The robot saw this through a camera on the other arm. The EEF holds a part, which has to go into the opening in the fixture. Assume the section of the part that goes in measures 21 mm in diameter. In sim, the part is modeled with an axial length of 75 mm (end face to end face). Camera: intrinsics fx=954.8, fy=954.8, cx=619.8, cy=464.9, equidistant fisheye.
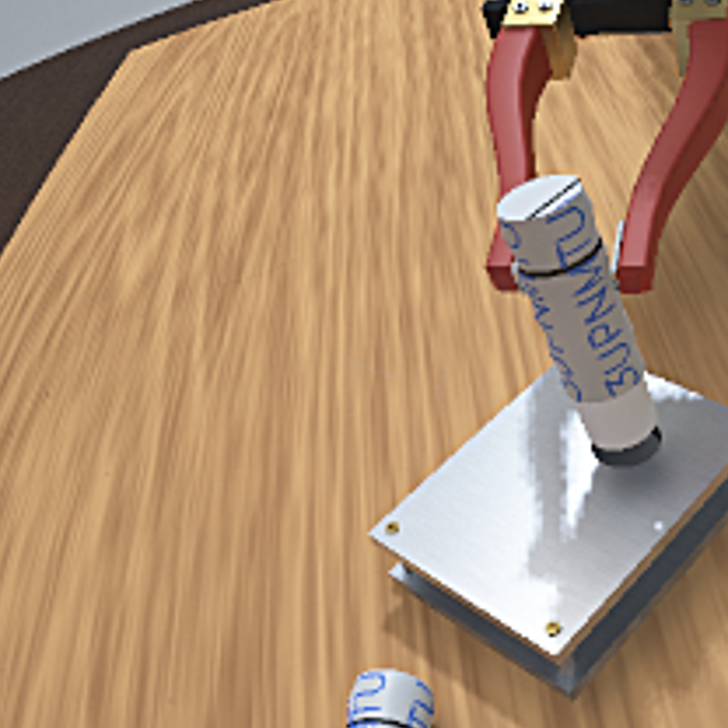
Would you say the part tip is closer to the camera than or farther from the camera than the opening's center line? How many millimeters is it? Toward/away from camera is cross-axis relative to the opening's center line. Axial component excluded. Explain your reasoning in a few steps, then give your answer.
Lower end at (622, 425), opening at (626, 441)
Gap along the axis ≈ 11.2 mm
Pushed straight in, it lands at (627, 452)
Its miss has a component of 11.1 px closer to the camera
Scale that way ≈ 2.39 px/mm
Offset = 11.1 / 2.39 = 4.6 mm
So: closer, 4.6 mm
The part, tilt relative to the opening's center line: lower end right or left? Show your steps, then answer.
Lower end at (622, 425)
50 mm back along its center line: (569, 281)
If it were straight, that would be at (594, 282)
The difference has a component of 24.0 px left
At about 3.99 px/mm, that's 24.0 / 3.99 = 6.0 mm
Its rear end leans asin(6.0 / 50) = 7° that way, so its lower end points right
So: right
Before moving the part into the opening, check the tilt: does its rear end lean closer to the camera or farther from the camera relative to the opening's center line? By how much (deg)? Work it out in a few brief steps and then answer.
If it were straight, the part would be seen about 47° from end-on
It's seen about 51° from end-on
Its rear end leans 51 - 47 = 4° farther from the camera, so its lower end points closer to the camera
So: farther, 4°
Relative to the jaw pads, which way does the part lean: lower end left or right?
right
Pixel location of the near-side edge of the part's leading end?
(626, 447)
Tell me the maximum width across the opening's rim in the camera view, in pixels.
71 px
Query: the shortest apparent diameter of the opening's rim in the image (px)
50 px
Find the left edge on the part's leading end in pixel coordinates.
(588, 435)
